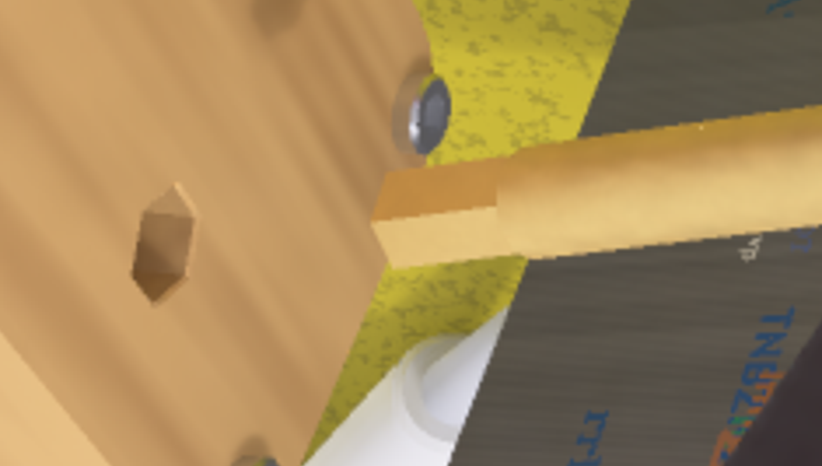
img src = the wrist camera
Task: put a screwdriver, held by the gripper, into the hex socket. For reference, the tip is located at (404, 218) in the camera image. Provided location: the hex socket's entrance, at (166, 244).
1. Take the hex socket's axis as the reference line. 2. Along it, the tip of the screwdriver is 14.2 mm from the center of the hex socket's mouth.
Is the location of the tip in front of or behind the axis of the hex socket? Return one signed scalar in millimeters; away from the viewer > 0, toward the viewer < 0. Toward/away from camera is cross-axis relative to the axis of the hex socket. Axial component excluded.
2

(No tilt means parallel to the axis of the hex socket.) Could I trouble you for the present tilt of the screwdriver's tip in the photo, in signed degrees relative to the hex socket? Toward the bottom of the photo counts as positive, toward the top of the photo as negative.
+10°

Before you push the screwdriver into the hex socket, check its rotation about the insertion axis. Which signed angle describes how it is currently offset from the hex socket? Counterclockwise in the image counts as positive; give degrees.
-24°

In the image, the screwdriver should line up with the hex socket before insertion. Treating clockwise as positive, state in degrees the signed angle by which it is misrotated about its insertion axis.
+24°

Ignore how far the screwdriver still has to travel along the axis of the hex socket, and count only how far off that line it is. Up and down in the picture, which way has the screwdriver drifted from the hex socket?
Up

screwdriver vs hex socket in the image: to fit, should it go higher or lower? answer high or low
low

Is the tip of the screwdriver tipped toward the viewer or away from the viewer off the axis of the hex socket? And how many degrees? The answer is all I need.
Away, 17°

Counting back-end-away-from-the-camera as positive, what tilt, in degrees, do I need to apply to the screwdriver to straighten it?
17 degrees

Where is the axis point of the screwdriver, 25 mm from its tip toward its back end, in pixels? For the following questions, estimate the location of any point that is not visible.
(739, 175)

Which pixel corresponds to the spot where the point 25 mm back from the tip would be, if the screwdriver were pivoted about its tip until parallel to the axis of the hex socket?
(791, 256)

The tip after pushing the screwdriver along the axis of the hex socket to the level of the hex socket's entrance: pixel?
(190, 198)

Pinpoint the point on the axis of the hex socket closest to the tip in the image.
(383, 266)
